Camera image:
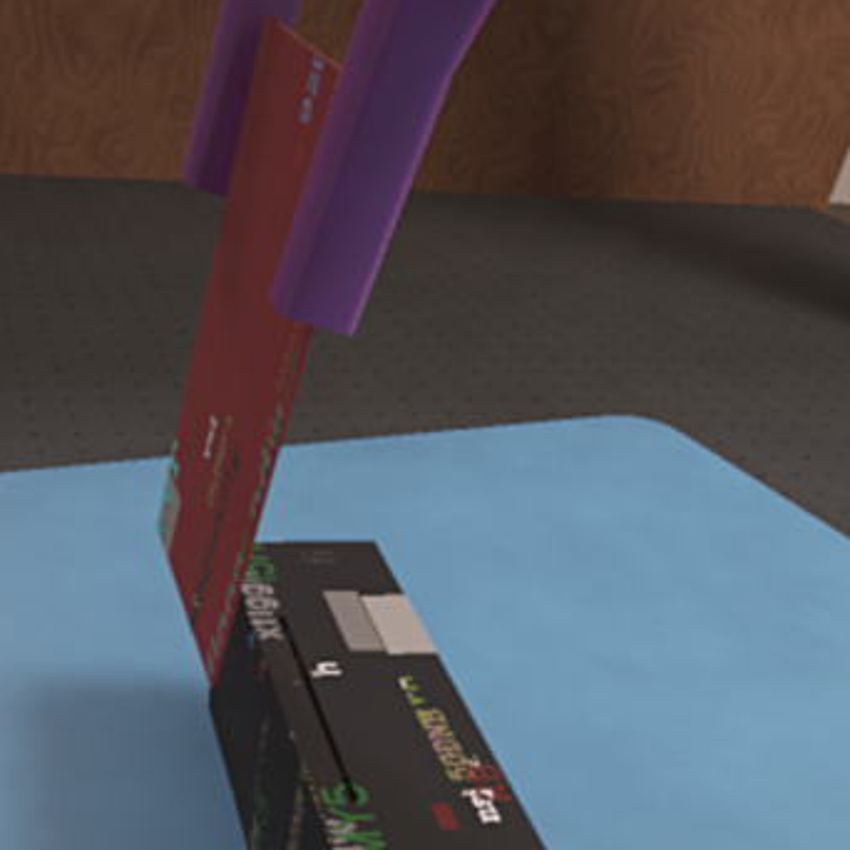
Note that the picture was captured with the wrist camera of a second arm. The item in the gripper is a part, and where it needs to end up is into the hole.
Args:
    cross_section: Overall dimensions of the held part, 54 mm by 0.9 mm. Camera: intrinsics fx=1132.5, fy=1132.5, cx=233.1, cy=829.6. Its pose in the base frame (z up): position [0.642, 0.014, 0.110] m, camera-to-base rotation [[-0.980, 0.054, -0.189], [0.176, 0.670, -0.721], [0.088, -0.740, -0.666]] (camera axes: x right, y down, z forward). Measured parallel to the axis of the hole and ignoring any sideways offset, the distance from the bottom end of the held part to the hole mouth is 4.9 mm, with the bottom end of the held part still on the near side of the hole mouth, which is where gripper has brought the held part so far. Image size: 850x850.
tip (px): (182, 600)
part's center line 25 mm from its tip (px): (213, 472)
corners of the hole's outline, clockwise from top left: (279, 618), (285, 618), (357, 797), (349, 797)
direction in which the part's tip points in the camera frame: [-0.24, 0.73, 0.64]
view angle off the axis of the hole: 55°
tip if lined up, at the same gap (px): (318, 676)
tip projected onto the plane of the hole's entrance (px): (181, 622)

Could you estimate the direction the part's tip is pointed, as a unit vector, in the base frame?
[0.15, -0.01, -0.99]

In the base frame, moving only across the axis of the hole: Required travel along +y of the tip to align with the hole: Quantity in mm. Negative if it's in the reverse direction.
25

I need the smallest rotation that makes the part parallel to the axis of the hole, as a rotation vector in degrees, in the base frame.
[0, 9, 0]

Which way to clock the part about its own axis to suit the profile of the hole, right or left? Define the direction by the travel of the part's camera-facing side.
left

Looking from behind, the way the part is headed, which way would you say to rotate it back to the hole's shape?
Clockwise.

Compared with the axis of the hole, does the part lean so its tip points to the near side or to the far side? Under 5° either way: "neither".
neither

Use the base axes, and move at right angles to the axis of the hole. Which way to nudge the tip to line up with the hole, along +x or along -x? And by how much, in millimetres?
20 mm -x

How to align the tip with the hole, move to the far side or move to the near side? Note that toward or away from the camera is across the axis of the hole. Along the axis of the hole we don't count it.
near side

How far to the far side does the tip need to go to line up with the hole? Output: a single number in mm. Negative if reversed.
-20
